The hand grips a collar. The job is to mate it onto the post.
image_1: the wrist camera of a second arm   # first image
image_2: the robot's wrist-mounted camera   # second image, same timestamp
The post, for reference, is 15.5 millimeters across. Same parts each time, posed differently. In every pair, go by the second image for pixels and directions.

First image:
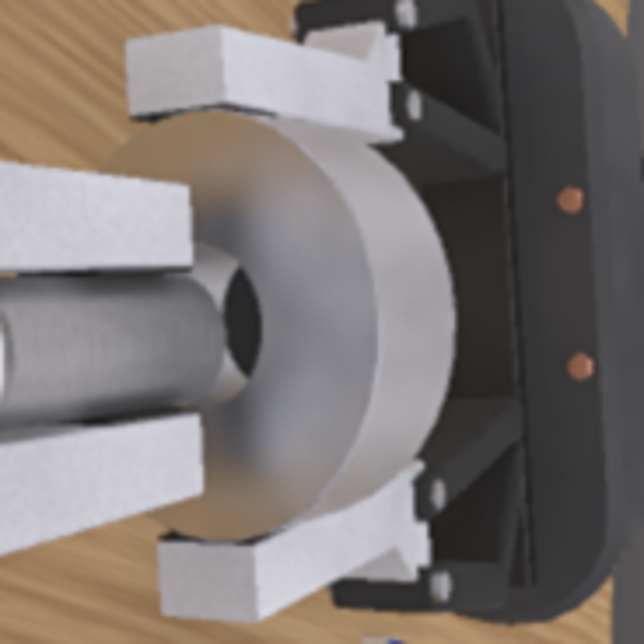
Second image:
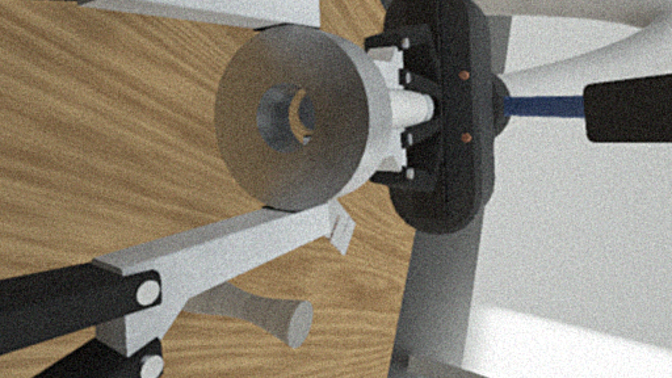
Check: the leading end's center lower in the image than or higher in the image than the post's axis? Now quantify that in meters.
Lower, 0.0014 m

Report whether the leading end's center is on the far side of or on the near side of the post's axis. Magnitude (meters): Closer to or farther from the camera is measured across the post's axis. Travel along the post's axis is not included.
Near side, 0.0010 m

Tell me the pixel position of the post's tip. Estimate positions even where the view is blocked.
[314, 111]

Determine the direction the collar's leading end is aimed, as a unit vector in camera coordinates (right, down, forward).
[0.43, -0.01, 0.90]

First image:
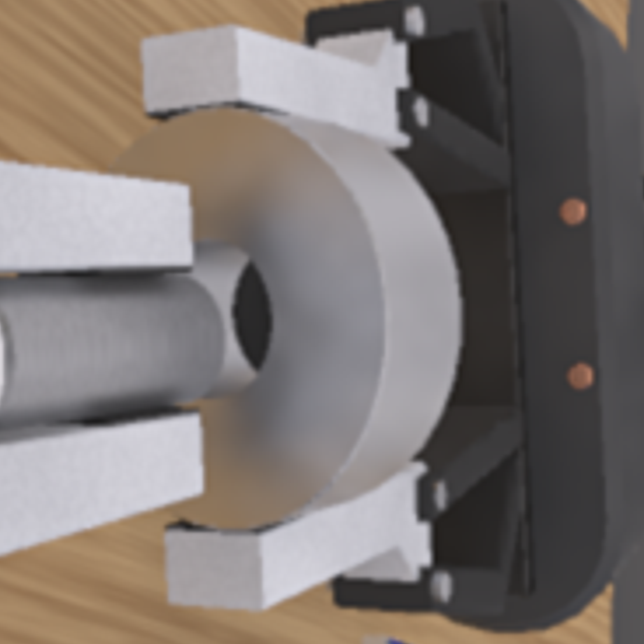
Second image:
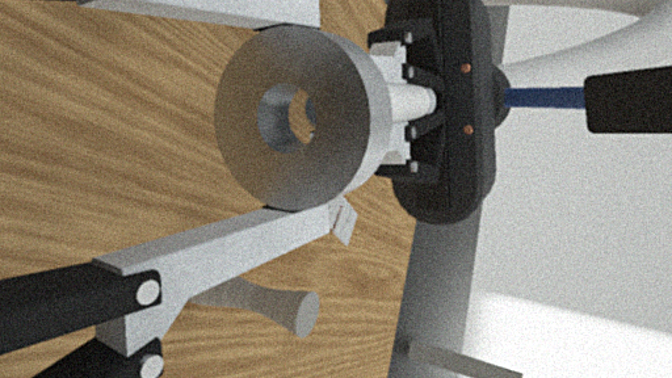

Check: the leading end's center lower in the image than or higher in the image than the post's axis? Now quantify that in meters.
Lower, 0.0021 m

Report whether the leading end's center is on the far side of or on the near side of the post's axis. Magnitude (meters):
Near side, 0.0001 m

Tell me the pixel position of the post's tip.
[321, 108]

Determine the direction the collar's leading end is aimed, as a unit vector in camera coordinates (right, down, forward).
[0.42, -0.03, 0.91]

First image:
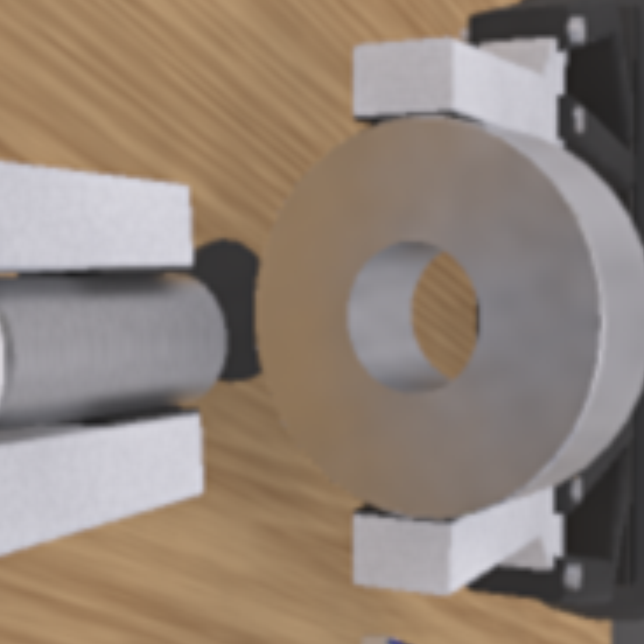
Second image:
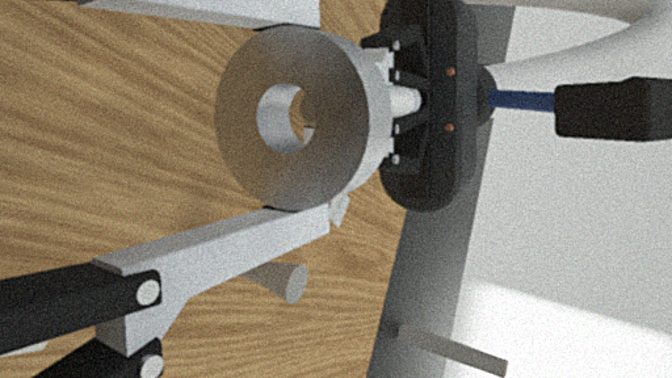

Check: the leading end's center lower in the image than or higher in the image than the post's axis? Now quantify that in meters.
Lower, 0.0027 m

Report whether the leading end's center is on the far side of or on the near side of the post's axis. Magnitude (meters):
Near side, 0.0159 m

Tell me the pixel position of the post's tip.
[313, 107]

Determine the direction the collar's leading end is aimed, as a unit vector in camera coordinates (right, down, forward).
[0.43, -0.04, 0.90]

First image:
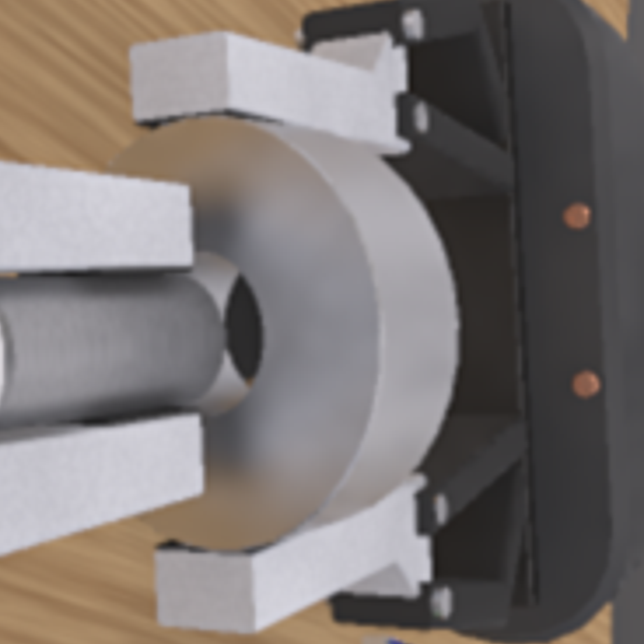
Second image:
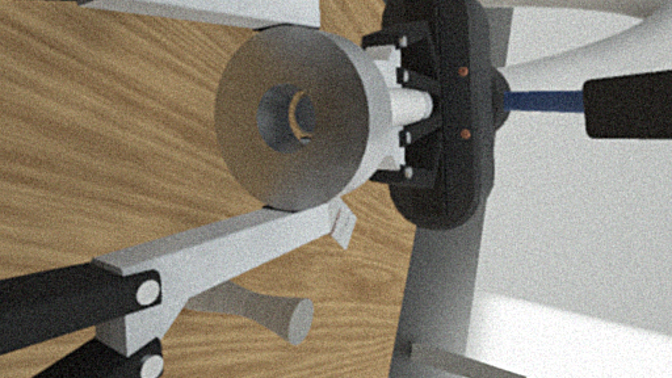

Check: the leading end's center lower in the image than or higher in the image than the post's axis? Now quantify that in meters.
Lower, 0.0005 m

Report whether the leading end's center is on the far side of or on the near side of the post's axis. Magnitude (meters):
Near side, 0.0018 m

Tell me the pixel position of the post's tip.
[310, 114]

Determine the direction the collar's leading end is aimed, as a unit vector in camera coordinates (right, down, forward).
[0.43, -0.04, 0.90]

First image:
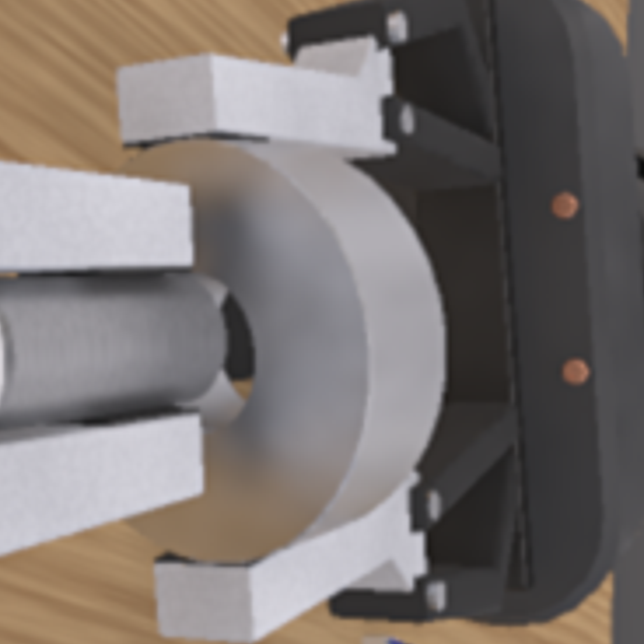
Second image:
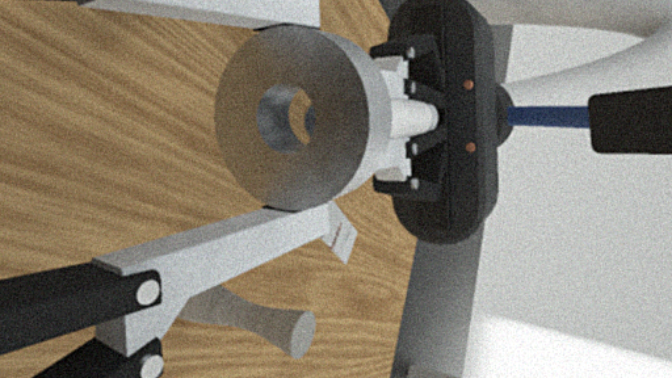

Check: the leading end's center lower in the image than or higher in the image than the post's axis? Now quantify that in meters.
Higher, 0.0019 m

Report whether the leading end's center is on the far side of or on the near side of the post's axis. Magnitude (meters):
Far side, 0.0008 m

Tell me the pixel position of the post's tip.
[320, 121]

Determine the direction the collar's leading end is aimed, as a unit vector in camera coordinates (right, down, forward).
[0.43, -0.04, 0.90]

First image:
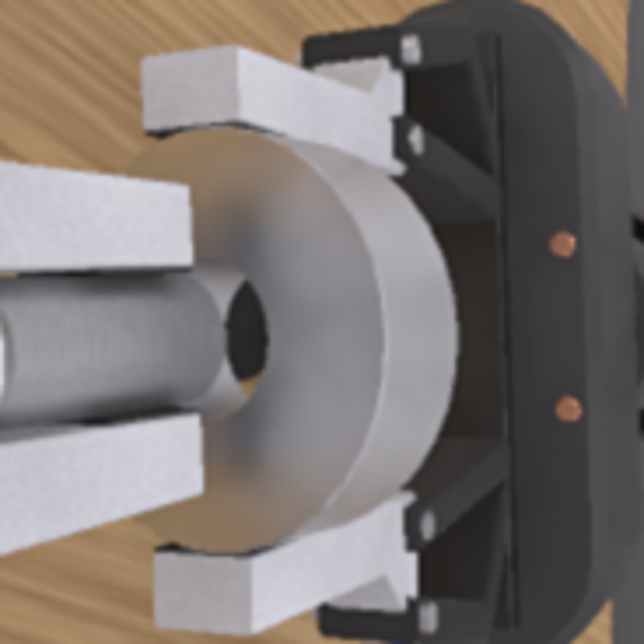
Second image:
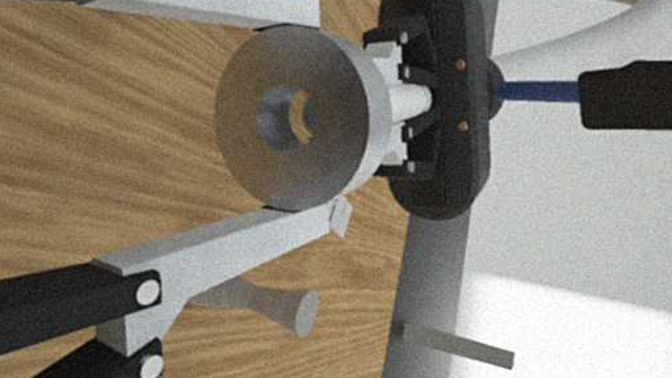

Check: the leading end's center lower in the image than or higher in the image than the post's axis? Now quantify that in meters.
Higher, 0.0003 m

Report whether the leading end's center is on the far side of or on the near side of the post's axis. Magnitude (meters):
Near side, 0.0003 m

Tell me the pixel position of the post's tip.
[318, 115]

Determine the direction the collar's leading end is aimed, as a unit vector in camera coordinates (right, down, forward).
[0.43, -0.04, 0.90]
